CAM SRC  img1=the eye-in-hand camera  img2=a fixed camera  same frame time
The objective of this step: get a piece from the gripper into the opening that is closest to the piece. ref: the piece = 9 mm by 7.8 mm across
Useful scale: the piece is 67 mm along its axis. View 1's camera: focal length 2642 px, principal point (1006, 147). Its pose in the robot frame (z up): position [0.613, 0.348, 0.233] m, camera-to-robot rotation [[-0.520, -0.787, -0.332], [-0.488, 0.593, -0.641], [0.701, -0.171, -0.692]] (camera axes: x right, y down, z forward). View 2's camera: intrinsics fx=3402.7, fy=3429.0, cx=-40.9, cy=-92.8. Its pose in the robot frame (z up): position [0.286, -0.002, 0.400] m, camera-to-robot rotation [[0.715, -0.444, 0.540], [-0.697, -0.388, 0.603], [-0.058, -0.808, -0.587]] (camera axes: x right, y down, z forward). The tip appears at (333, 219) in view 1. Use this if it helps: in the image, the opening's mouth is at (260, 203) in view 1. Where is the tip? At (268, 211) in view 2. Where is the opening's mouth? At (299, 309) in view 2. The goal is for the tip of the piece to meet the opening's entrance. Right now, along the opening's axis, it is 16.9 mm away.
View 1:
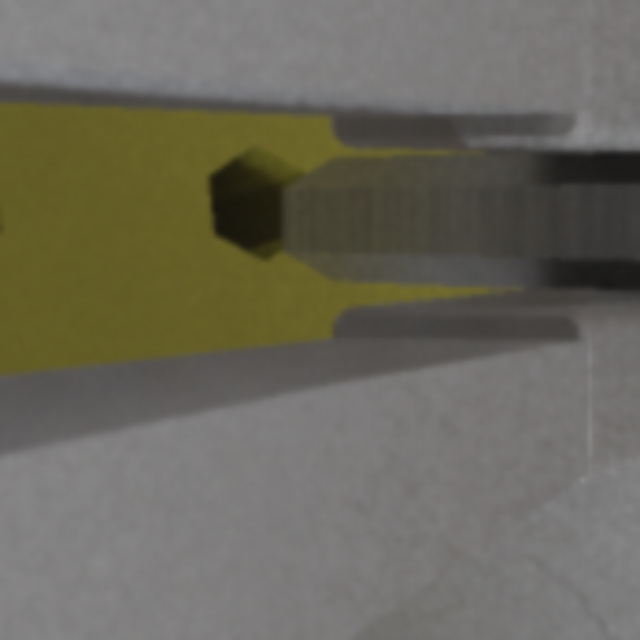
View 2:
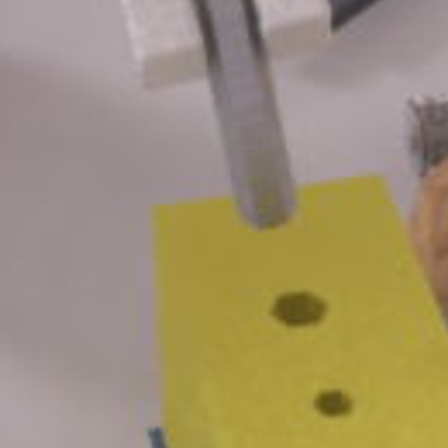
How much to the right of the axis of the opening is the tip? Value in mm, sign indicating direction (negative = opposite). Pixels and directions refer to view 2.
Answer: -4

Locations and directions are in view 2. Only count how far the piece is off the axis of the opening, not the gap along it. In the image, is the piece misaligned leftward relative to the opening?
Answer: Yes

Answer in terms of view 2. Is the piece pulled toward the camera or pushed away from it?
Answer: pushed

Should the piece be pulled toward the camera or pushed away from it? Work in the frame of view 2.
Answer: pulled

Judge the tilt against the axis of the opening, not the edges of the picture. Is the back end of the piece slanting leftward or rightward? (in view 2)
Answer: It slants leftward.

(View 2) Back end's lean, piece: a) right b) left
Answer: b

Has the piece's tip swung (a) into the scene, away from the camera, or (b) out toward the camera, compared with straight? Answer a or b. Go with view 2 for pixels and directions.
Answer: a

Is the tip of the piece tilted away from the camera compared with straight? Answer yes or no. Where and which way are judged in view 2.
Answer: yes

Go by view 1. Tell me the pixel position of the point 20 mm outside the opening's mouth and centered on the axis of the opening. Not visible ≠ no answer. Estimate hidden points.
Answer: (380, 161)

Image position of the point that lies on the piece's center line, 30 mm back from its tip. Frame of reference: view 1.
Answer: (559, 220)

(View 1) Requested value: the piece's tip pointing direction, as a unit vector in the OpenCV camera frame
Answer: [-0.67, 0.02, 0.74]

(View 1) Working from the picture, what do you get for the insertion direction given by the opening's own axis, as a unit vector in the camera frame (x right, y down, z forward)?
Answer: [-0.64, 0.17, 0.75]

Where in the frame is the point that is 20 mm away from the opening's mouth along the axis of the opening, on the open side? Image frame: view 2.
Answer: (296, 201)

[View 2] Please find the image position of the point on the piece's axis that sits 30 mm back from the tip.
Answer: (234, 50)

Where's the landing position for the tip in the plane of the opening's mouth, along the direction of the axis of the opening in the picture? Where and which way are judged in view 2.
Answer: (271, 302)

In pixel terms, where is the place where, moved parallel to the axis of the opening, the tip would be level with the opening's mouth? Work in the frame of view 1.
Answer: (234, 251)
